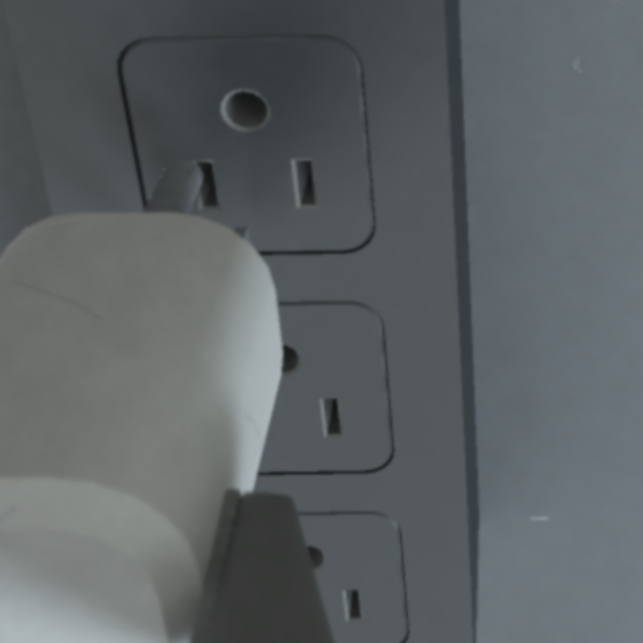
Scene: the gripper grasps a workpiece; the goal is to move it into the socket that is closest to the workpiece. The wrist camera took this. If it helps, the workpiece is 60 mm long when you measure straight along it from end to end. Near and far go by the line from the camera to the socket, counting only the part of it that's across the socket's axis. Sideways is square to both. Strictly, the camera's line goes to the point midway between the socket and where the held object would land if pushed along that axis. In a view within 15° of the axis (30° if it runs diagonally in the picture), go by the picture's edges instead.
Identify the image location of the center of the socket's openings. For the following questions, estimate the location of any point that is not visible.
(251, 151)

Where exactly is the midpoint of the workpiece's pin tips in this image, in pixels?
(189, 212)

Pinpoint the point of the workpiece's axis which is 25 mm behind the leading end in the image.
(134, 345)

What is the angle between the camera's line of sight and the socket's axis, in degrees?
33

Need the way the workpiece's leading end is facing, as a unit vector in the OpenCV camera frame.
[-0.01, -0.47, 0.88]

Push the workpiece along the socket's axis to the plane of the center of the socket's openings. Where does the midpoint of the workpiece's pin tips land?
(200, 187)

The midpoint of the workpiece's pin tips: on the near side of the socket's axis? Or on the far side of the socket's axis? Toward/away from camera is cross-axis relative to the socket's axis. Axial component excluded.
far side

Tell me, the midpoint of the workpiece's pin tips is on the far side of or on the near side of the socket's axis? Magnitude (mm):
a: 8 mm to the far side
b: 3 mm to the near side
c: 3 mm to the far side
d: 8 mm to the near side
a

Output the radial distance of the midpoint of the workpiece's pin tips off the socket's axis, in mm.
9
